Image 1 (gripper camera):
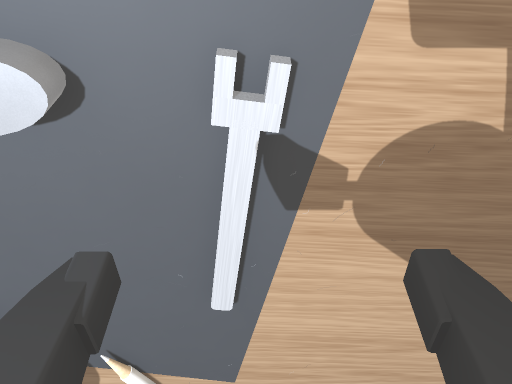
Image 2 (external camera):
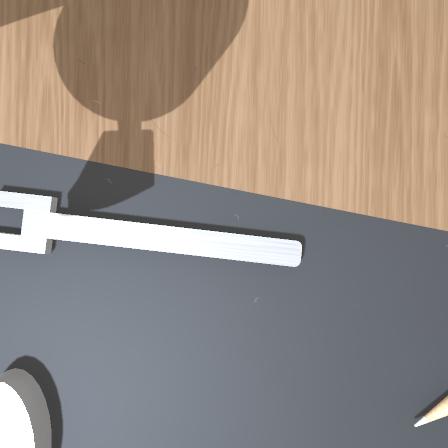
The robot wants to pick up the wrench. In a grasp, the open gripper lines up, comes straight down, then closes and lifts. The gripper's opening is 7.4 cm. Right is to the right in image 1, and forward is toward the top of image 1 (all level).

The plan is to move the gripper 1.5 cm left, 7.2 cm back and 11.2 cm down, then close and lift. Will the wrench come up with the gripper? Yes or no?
Yes

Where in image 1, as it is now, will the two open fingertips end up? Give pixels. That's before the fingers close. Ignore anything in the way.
(168, 202) and (297, 201)

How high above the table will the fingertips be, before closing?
0.6 cm

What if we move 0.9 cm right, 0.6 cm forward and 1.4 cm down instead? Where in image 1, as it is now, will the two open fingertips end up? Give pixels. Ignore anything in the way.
(160, 213) and (432, 211)
